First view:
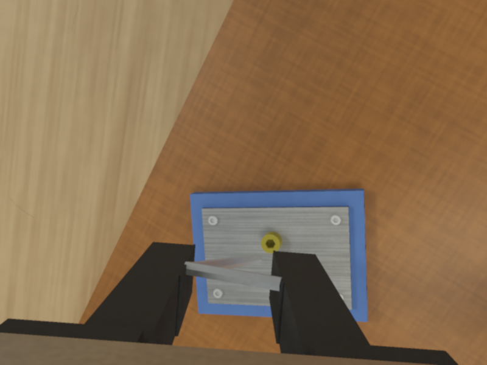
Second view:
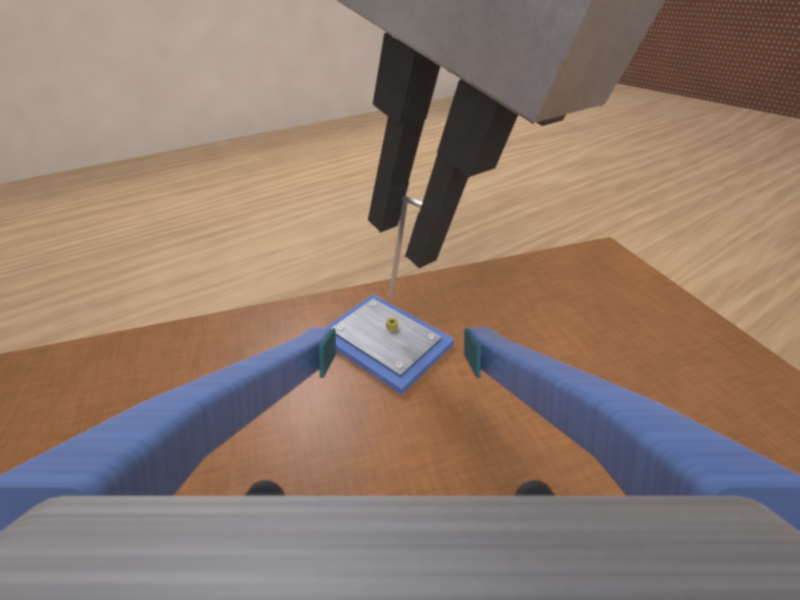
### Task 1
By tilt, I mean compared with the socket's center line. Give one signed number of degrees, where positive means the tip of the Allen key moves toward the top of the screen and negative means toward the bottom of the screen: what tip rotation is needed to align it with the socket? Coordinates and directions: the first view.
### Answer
14
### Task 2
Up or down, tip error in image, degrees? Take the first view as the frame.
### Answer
Down 14°
